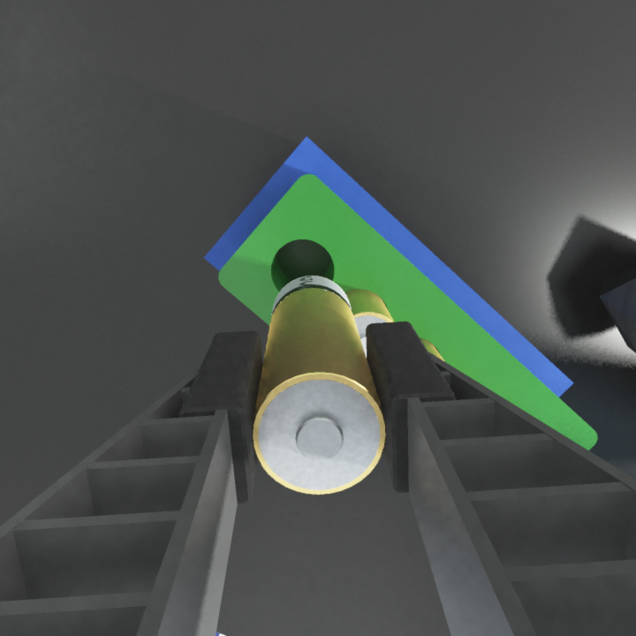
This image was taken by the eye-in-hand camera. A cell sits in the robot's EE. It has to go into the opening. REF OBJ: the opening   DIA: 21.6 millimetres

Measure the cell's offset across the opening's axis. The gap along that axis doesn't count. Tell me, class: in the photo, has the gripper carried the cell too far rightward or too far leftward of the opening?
It has carried it too far rightward.
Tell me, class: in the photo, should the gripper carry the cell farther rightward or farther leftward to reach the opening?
It should carry it farther leftward.
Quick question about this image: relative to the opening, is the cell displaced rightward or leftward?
It's displaced rightward.
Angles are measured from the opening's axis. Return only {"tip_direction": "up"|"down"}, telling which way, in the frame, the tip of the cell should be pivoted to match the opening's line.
{"tip_direction": "down"}
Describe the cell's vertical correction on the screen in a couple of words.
Move it up
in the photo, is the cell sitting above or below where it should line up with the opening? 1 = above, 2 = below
2
